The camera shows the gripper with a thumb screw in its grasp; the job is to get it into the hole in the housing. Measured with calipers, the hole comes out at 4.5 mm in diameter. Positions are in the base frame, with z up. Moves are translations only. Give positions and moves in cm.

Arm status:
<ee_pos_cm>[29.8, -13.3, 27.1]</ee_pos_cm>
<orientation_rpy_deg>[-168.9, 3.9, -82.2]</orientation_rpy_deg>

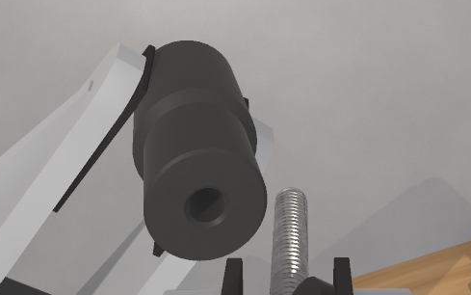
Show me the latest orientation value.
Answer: [-168.9, 3.9, -82.2]
